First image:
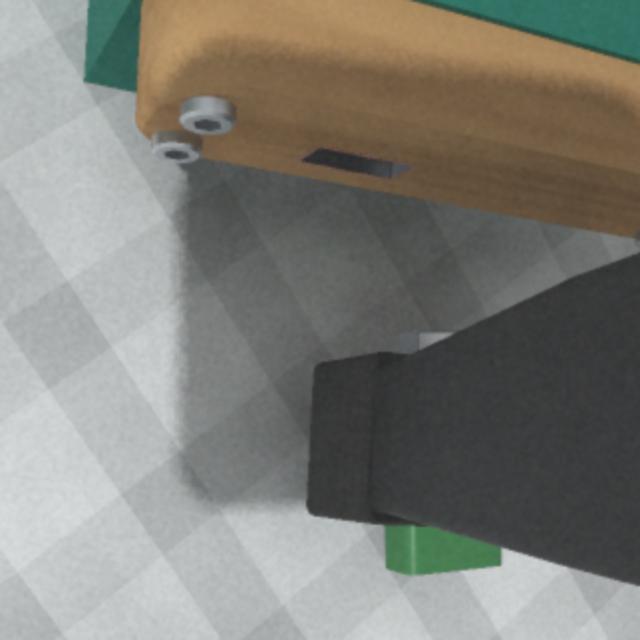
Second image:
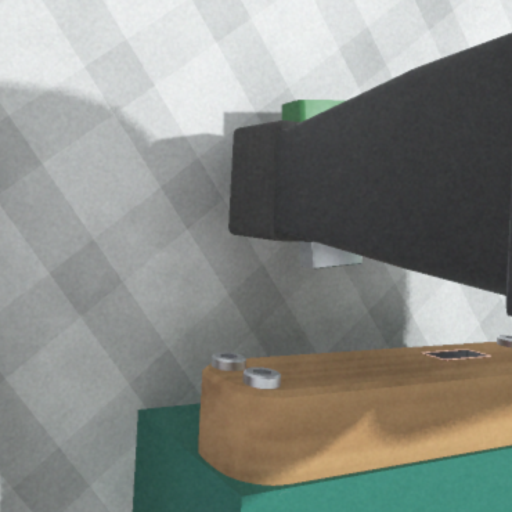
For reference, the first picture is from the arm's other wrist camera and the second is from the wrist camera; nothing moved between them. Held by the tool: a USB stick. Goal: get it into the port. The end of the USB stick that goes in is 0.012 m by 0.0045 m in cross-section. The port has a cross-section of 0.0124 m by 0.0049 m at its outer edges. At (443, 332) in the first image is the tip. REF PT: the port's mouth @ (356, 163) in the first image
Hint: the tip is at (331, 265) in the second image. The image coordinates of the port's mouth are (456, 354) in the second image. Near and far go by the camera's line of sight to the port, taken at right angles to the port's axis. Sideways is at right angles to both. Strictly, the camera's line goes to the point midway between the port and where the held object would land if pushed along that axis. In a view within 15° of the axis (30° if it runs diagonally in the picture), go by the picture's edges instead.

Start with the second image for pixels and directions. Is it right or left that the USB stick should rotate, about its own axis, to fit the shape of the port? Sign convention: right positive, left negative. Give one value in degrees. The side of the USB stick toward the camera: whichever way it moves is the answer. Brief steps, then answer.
Across its tip, its midline runs from (306, 268) to (355, 263)
Matched to the port, that would run from (307, 268) to (354, 263)
So it's rolled about 2° left
=> 2
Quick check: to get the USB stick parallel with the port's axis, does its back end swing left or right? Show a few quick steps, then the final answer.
Tip at (331, 265)
30 mm back along its center line: (322, 116)
If it were straight, that would be at (339, 116)
The difference has a component of 15.7 px left
At about 5.14 px/mm, that's 15.7 / 5.14 = 3.1 mm
Its back end leans asin(3.1 / 30) = 6° that way, so its tip points right
=> right
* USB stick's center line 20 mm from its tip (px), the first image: (443, 476)
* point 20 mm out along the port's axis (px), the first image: (348, 334)
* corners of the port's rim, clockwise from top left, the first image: (299, 160), (319, 147), (414, 166), (390, 178)
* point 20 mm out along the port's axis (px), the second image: (461, 253)
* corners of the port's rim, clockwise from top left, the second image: (423, 353), (467, 349), (489, 355), (444, 359)
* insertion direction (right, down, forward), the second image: [-0.05, 1.00, -0.01]
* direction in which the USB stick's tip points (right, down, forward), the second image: [0.05, 1.00, -0.02]
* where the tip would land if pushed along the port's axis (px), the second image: (327, 345)
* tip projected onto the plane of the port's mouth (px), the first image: (449, 217)
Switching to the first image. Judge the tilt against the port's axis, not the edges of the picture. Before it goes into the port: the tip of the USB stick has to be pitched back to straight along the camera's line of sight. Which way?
Away from the lens
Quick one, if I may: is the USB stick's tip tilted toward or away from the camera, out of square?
Toward
